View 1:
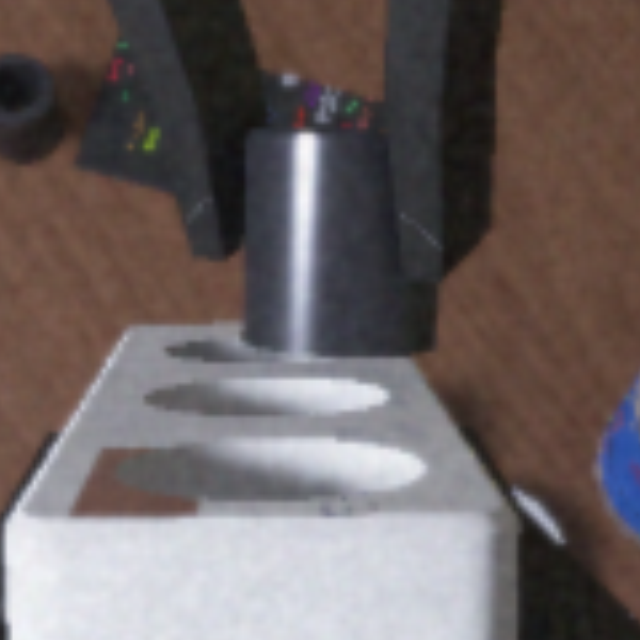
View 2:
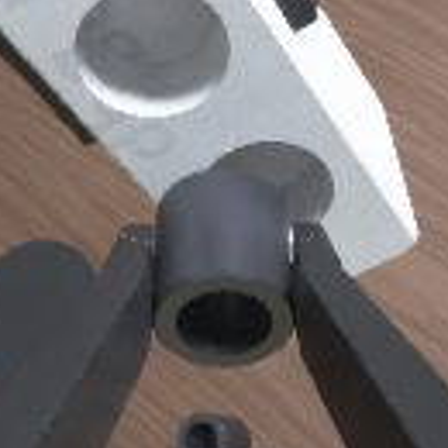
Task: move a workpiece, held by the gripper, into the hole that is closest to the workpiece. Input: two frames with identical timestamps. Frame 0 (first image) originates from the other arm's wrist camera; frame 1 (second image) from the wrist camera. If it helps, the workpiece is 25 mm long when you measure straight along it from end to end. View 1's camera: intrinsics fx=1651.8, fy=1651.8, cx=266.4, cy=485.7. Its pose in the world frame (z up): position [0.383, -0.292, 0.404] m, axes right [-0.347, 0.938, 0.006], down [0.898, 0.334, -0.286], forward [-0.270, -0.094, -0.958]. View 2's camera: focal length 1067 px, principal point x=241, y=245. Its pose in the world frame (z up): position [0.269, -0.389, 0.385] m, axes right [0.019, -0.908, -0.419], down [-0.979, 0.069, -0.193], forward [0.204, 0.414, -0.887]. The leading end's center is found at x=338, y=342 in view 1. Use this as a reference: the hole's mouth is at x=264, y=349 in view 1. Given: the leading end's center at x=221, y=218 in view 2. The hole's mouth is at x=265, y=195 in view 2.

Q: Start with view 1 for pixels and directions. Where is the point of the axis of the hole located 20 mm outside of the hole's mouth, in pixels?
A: x=261, y=179

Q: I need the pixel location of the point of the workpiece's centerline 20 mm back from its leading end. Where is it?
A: x=345, y=172

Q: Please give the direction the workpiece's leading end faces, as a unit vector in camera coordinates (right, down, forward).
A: [-0.03, 0.97, 0.22]

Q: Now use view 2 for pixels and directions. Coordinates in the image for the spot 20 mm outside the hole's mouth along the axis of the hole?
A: x=276, y=276

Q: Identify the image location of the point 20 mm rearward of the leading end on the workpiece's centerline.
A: x=223, y=301

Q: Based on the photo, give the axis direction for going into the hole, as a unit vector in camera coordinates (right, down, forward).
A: [-0.07, -0.68, 0.73]

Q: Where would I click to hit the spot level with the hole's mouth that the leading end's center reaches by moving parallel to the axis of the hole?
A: x=221, y=216

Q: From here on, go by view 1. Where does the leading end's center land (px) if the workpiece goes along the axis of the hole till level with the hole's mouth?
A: x=338, y=348

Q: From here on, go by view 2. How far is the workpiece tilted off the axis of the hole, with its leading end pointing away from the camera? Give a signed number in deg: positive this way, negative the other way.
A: 0

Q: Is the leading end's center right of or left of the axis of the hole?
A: left

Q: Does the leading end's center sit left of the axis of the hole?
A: yes

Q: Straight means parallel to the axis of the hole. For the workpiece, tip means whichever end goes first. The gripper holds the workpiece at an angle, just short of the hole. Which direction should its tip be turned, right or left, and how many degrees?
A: Left, 3 degrees

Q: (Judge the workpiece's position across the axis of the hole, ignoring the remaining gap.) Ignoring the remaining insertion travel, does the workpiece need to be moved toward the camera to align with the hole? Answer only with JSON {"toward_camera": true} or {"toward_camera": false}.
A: {"toward_camera": true}

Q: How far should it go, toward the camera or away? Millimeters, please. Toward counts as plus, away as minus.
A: +4 mm
